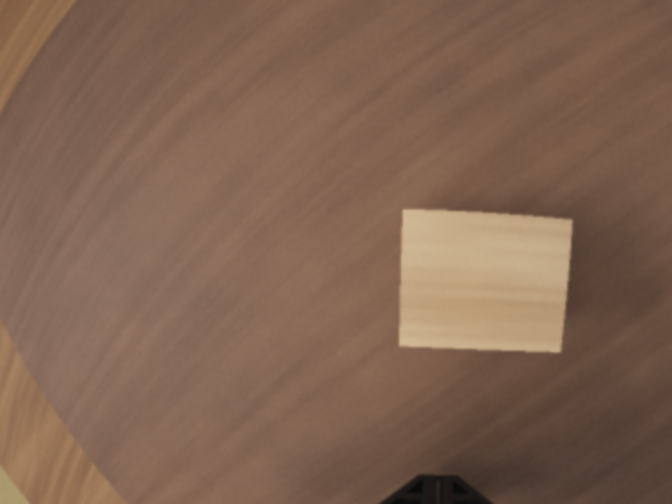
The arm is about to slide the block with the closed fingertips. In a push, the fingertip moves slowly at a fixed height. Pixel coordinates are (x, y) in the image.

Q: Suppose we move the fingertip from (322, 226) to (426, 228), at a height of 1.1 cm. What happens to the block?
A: It slides, and turns clockwise by about 15° (seen from above).
